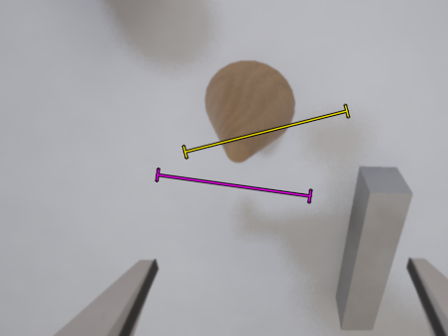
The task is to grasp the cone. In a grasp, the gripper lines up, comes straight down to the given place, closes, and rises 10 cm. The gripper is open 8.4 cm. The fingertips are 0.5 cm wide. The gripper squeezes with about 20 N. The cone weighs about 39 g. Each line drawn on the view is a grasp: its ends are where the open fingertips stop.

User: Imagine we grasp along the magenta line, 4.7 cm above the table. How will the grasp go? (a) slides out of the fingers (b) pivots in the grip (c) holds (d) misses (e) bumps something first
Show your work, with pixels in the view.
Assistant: Open fingertips: [157, 174] and [310, 196]
Way in: clear.
Between the pads: nothing. They close 1.6 cm to the side of it.
Answer: d
